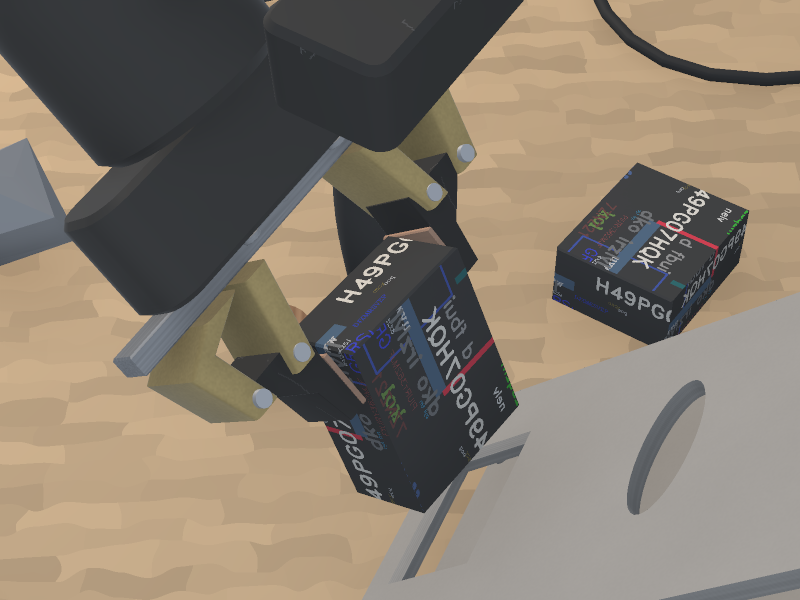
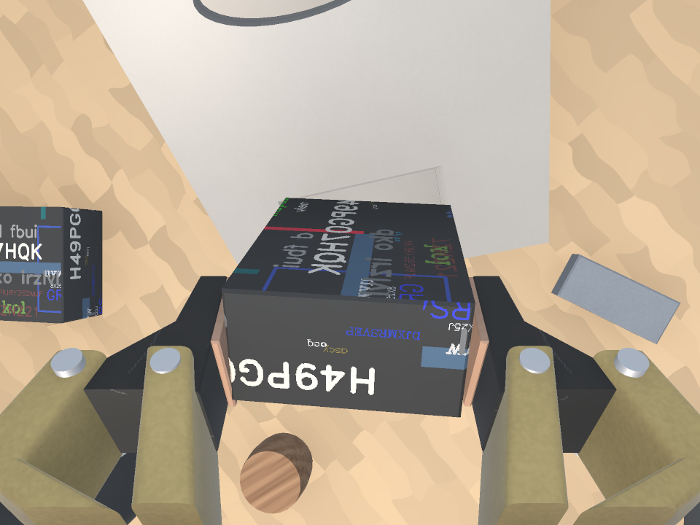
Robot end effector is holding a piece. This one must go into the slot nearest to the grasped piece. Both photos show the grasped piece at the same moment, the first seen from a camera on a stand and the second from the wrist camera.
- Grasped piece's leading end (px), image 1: (439, 450)
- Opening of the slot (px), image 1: (460, 506)
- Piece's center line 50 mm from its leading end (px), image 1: (374, 301)
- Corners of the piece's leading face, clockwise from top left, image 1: (453, 392), (516, 407), (424, 512), (361, 493)
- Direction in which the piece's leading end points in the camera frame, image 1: [0.33, 0.78, 0.53]
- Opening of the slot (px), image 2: (369, 222)
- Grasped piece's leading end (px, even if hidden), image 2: (365, 242)
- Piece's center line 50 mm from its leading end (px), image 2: (346, 347)
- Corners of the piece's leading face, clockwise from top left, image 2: (288, 199), (447, 206), (440, 284), (291, 276)
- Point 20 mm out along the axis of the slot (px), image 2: (372, 269)
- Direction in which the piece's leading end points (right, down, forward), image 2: [0.10, -0.41, 0.91]
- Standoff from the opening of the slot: 19.5 mm
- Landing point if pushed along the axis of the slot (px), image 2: (363, 197)
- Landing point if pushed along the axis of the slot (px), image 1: (485, 500)

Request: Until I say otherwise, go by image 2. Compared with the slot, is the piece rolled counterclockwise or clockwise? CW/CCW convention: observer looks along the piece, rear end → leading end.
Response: Clockwise

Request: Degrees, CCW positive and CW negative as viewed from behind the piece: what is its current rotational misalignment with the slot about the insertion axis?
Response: -14.7°

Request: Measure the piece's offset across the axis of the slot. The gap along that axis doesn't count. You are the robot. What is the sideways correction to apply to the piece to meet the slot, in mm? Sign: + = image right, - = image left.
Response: +1.4 mm

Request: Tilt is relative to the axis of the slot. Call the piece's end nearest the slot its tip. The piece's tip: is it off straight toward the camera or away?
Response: Away, by 20.8°.

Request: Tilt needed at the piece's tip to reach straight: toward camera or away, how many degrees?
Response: Toward, 20.8°

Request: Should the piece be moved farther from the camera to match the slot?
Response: Yes

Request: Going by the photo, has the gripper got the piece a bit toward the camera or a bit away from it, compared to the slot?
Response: A bit toward the camera, 9.5 mm.

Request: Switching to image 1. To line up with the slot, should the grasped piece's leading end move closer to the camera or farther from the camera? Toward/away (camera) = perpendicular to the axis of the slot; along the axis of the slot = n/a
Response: Farther

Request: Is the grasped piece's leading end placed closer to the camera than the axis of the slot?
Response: Yes
